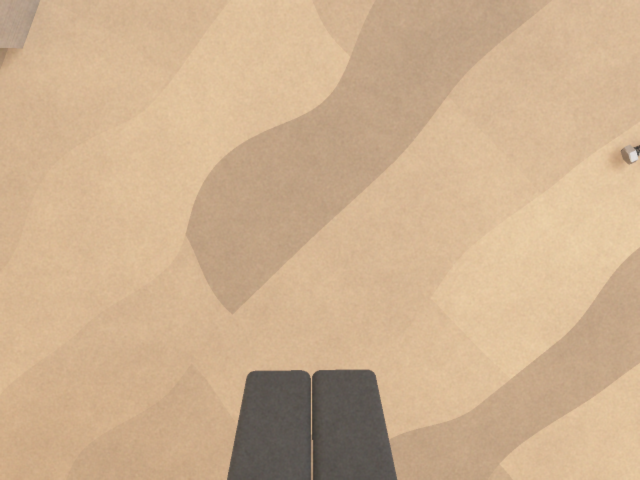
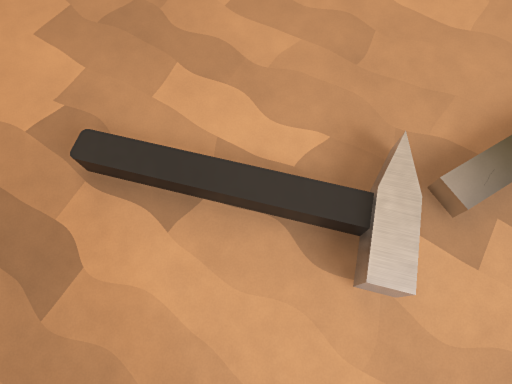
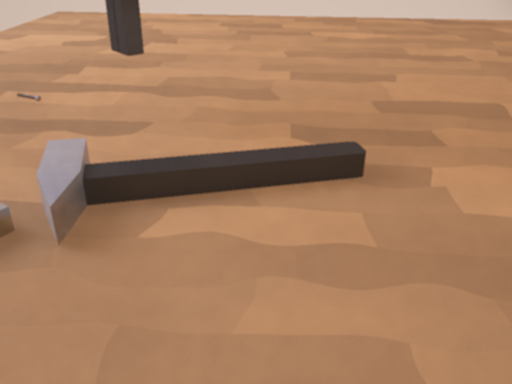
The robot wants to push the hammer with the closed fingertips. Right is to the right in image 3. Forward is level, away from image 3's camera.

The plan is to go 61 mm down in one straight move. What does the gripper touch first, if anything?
The table
